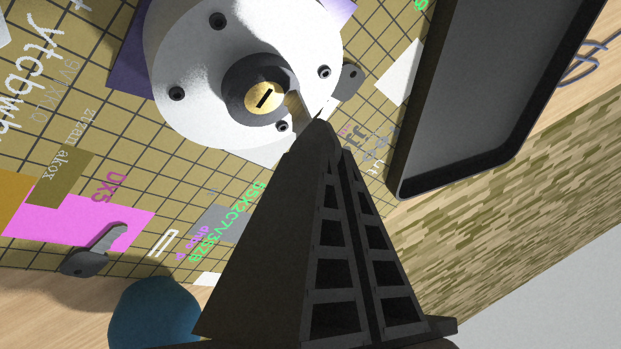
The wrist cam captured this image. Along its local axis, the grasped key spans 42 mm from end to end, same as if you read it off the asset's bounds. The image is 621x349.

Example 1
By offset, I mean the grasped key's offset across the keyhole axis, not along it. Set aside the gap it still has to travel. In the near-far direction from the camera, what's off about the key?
It's too far from the camera.
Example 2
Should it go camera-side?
Yes.
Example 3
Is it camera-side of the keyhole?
No.
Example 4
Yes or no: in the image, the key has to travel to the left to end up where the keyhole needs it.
Yes
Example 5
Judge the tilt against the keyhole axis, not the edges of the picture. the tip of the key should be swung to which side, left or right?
left
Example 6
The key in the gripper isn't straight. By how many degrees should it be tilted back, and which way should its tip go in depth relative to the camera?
6°, tip toward the camera
